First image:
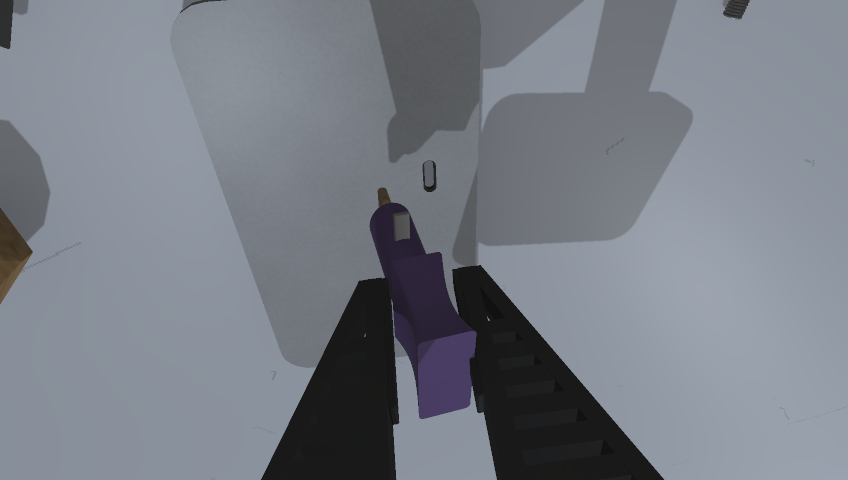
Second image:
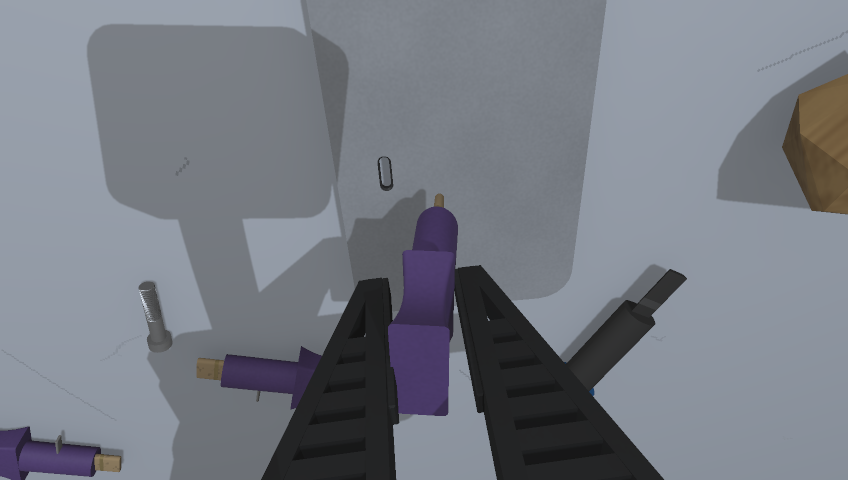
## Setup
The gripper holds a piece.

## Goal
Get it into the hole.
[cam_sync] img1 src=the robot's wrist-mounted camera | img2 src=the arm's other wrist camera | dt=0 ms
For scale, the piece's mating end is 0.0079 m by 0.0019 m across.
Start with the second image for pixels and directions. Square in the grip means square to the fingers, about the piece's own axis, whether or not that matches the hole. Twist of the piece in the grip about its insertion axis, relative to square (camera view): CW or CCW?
CW
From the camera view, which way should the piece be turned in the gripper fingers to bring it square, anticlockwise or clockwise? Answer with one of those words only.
anticlockwise
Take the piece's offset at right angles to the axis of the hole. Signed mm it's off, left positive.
-11.2 mm
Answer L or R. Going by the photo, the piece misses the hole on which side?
R
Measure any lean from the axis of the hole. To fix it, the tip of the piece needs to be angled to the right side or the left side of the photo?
It needs to be angled to the left side.
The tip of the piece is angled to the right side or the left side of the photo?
It is angled to the right side.
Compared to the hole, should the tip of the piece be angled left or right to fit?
Left.
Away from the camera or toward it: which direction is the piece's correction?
Toward the camera.
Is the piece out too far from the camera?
Yes
